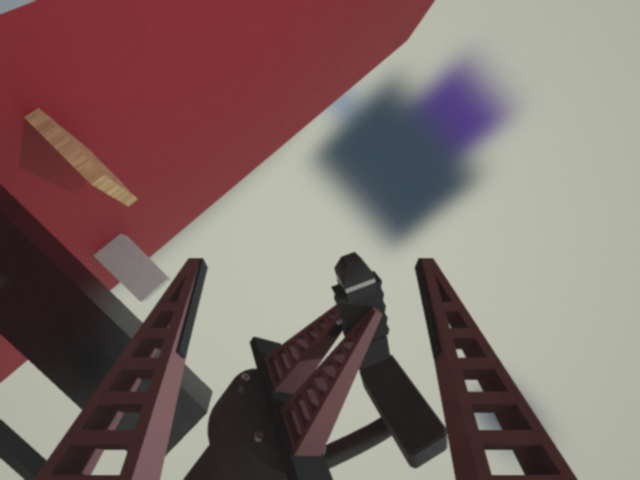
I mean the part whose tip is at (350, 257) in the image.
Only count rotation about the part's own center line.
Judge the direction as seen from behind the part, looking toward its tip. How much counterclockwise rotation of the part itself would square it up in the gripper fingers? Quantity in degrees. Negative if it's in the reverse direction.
-5

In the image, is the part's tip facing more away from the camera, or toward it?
Toward

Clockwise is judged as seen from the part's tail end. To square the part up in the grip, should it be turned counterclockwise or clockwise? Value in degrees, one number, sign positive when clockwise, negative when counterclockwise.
5
